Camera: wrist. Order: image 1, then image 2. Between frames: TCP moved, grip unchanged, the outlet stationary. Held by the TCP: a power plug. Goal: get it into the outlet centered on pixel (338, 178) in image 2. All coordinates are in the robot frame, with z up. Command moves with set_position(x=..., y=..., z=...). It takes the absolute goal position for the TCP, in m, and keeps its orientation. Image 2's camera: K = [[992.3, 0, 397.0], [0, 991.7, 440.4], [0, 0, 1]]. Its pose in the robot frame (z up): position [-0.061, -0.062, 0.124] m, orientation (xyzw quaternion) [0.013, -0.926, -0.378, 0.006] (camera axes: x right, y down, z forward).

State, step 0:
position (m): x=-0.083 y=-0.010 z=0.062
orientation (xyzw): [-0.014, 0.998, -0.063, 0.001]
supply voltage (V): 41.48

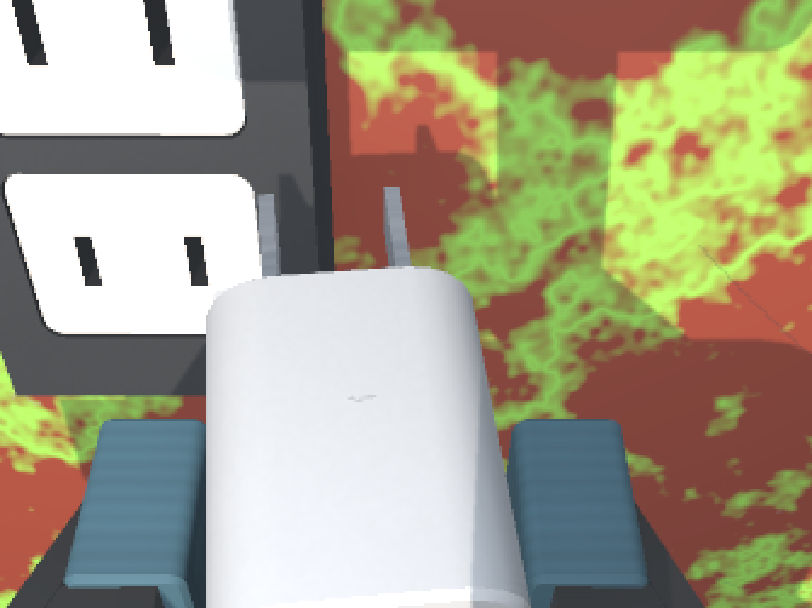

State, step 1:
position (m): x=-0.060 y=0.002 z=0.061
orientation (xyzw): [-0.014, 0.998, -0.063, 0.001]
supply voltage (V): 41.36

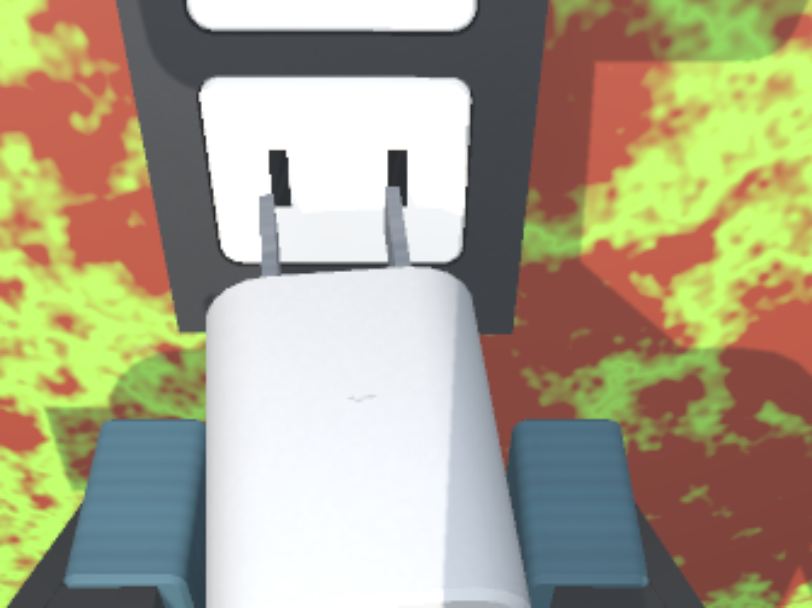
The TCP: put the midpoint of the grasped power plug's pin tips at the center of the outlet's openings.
set_position(x=-0.061, y=0.002, z=0.055)
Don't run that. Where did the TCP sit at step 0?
x=-0.083 y=-0.010 z=0.062
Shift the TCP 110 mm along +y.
set_position(x=-0.060, y=0.112, z=0.061)
